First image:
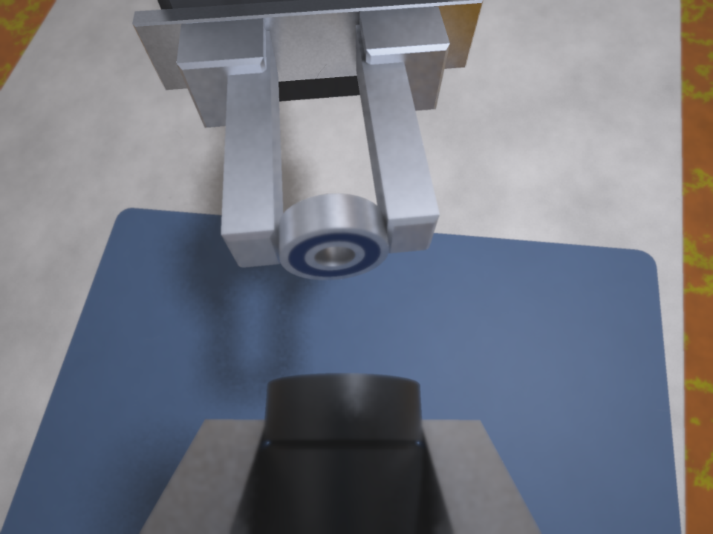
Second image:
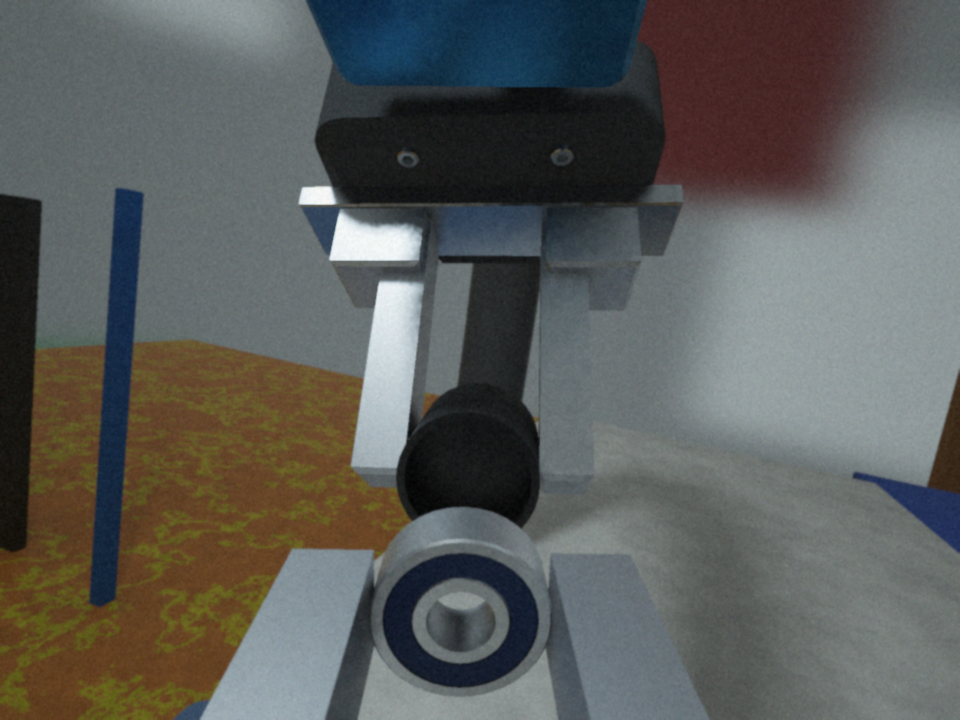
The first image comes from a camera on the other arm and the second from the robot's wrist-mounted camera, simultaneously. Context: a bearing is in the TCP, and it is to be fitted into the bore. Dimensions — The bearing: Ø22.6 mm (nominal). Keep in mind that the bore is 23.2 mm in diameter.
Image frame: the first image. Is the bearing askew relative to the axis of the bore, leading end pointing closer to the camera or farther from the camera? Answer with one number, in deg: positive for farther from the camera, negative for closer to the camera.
-3
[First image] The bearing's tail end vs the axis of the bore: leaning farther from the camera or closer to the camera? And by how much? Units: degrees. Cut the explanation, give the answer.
3° farther
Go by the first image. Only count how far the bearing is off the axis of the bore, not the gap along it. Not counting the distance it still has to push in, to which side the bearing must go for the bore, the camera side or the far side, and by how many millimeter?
To the camera side, 3.2 mm.
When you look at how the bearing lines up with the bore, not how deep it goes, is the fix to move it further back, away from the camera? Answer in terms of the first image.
No
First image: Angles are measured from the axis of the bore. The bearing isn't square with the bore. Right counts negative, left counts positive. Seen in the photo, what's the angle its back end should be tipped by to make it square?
-6°
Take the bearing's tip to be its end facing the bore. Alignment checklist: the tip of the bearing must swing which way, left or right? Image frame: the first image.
left
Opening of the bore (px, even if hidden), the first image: (344, 386)
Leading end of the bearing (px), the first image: (334, 256)
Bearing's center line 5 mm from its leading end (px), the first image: (332, 236)
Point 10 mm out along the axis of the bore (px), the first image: (344, 330)
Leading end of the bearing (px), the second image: (461, 582)
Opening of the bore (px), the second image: (467, 482)
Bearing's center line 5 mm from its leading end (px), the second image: (461, 606)
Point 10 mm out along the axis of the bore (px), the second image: (460, 506)
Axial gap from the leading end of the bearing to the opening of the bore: 26.5 mm
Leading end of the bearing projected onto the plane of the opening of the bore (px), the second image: (479, 498)
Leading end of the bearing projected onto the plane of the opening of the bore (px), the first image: (331, 388)
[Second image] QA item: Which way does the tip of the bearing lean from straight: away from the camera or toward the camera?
The tip leans 2° toward the camera.
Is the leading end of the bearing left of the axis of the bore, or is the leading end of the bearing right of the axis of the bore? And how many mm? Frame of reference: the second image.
2.8 mm right
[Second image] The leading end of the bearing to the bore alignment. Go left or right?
Left
